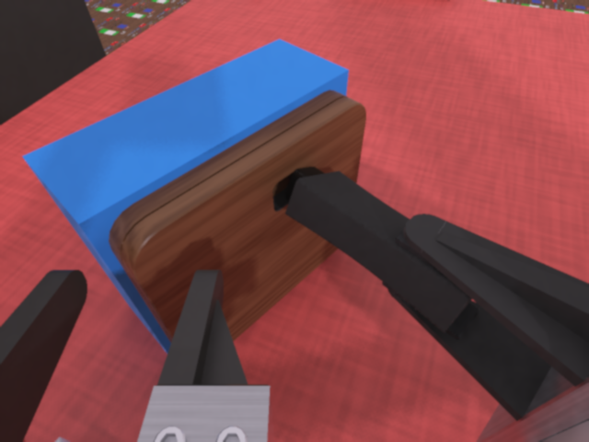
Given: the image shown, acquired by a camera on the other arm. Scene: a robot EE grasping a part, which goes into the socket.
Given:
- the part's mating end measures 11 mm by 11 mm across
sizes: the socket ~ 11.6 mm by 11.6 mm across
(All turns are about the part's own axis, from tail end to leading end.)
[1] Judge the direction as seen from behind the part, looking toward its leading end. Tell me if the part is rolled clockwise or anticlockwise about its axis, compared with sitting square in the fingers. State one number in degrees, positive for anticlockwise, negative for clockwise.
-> -27
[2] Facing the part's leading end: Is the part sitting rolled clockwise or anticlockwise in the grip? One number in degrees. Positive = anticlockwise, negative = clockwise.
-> 27
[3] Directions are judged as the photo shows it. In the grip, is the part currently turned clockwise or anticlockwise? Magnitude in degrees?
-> clockwise, 27°
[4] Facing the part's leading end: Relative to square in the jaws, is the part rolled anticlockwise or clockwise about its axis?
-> anticlockwise
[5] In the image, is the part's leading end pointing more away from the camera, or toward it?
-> away
